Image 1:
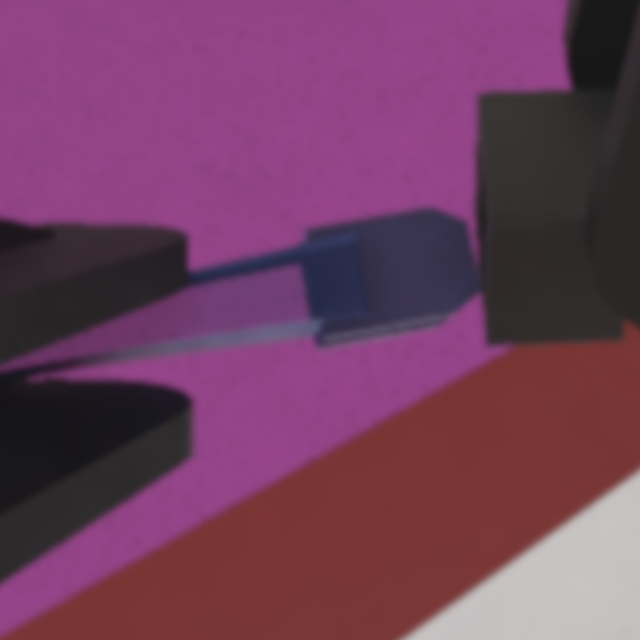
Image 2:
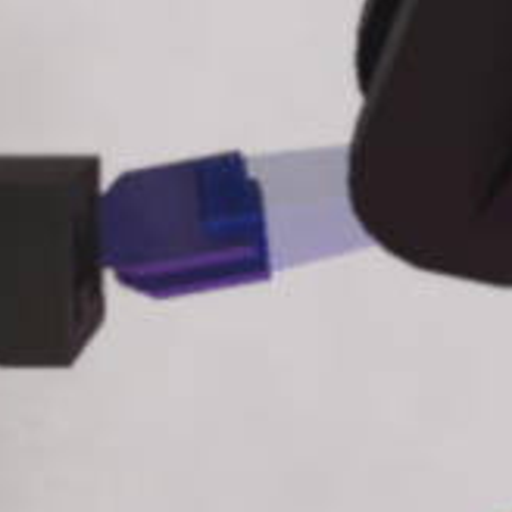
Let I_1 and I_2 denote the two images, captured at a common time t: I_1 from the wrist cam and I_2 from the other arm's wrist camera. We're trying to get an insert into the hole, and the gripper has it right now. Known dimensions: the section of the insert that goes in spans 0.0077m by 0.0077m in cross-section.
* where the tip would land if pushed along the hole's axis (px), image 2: (97, 242)
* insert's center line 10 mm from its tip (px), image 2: (235, 219)
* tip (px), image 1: (469, 261)
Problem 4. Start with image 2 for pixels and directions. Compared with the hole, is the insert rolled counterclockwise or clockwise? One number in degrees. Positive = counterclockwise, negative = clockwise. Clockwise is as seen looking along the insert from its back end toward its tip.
-34
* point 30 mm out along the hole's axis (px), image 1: (52, 234)
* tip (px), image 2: (107, 242)
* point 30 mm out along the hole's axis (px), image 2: (494, 259)
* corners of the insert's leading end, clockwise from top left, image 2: (96, 199), (115, 223), (119, 285), (100, 263)
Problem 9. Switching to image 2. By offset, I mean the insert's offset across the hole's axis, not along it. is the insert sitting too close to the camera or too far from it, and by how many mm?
too far from the camera, 4.3 mm
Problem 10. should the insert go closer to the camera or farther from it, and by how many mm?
closer to the camera, 4.3 mm
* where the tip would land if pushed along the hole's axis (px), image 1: (480, 261)
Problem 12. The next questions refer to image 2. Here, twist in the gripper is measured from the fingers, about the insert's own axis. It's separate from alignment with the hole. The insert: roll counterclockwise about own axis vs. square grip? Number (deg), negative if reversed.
16
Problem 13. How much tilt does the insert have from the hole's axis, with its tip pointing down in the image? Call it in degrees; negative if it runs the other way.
10
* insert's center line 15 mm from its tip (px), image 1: (263, 299)
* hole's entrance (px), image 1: (482, 218)
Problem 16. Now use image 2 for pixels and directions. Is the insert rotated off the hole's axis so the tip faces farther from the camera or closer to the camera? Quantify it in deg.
3° farther
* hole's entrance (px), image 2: (85, 257)
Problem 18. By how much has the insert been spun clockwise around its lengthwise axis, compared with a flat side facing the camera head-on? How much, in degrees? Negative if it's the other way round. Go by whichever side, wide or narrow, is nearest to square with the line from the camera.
23
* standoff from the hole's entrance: 0.8 mm
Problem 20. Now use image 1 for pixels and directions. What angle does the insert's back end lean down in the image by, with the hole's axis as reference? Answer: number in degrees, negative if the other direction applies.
8
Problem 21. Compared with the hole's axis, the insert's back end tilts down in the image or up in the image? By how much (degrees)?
8° down
